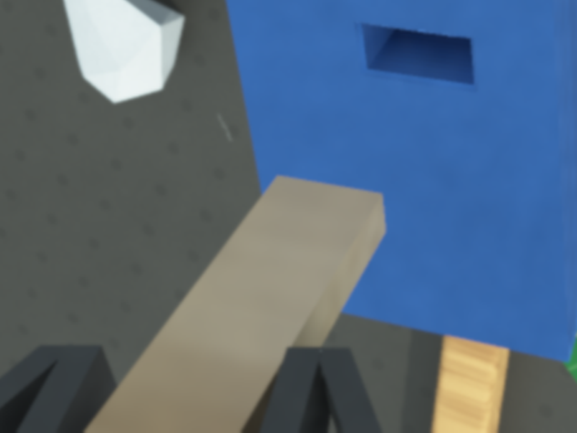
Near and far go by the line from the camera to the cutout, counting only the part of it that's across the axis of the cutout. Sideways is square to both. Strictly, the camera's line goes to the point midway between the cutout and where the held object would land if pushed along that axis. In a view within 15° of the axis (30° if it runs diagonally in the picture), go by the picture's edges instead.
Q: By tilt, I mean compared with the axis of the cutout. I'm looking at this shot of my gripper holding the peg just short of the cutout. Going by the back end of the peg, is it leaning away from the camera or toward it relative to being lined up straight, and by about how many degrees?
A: Toward the camera, 3°
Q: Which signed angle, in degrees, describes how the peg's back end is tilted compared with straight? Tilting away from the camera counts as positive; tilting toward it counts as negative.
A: -3°
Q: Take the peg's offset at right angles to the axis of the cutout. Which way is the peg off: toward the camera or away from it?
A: Away from the camera, 4.9 mm.
